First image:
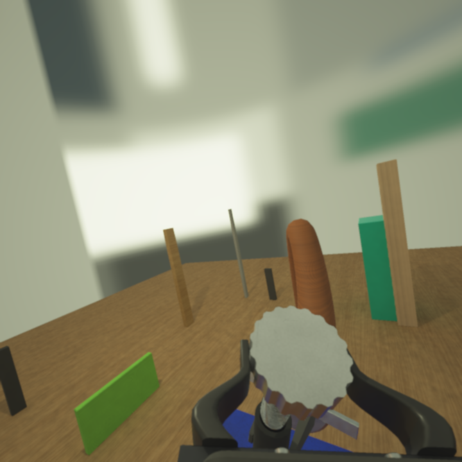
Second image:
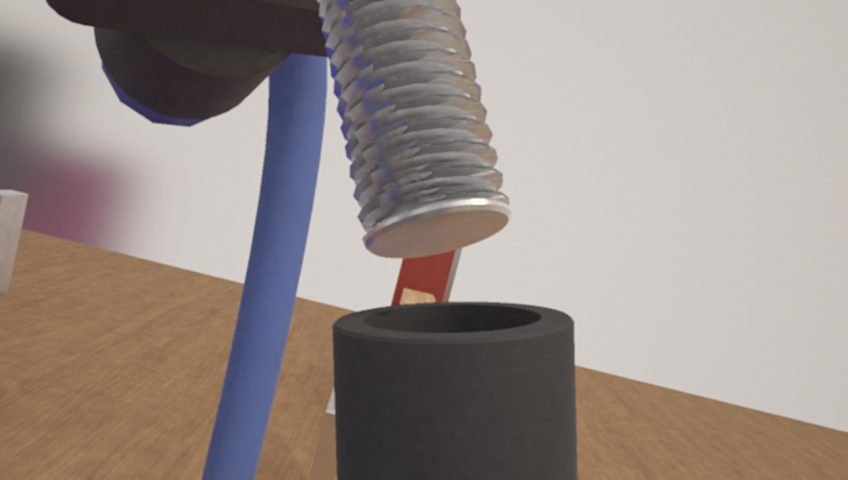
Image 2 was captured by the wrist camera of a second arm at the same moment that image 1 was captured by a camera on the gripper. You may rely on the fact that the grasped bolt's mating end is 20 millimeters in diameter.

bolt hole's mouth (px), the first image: [273, 416]
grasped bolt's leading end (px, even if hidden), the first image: [273, 413]
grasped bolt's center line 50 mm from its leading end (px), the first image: [283, 387]
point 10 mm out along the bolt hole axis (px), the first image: [274, 407]
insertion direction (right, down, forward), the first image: [-0.01, 0.96, 0.28]
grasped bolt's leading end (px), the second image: [439, 236]
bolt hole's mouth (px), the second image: [451, 316]
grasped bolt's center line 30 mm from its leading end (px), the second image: [394, 37]
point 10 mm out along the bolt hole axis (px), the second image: [449, 234]
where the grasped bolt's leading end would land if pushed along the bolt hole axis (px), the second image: [441, 312]
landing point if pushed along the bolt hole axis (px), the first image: [272, 422]
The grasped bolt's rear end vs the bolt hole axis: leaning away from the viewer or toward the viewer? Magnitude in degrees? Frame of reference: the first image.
toward, 19°
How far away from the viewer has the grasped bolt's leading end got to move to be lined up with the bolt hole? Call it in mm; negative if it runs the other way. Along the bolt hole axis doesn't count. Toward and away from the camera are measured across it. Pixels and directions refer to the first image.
4.3
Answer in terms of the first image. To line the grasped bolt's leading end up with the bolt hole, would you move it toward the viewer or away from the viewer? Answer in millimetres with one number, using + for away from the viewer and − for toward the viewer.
4.3
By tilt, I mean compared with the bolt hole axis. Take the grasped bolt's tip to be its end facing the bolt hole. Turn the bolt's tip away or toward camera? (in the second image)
away
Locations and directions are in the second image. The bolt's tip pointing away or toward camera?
toward
